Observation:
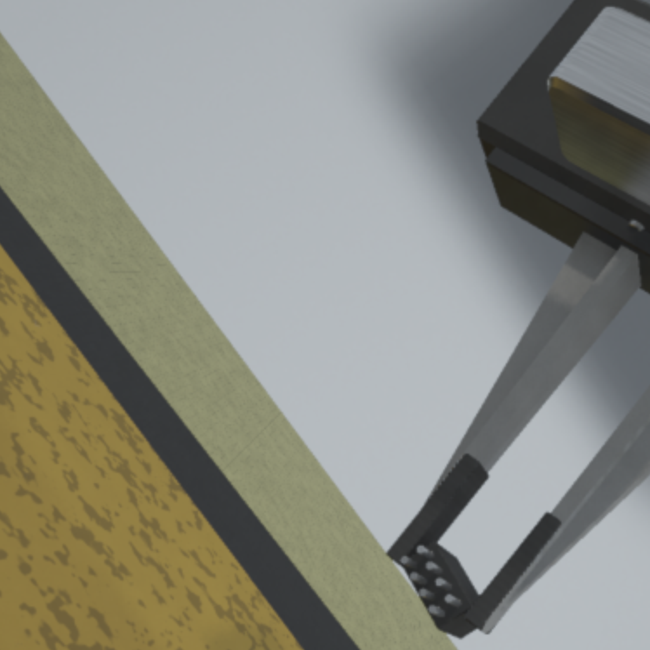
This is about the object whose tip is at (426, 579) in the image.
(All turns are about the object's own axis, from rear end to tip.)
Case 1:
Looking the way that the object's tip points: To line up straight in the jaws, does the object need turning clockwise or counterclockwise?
Clockwise

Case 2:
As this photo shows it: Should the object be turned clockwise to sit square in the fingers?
No

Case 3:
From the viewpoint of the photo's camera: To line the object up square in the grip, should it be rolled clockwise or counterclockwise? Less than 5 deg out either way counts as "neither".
Counterclockwise

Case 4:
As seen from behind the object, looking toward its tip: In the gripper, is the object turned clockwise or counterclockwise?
Counterclockwise
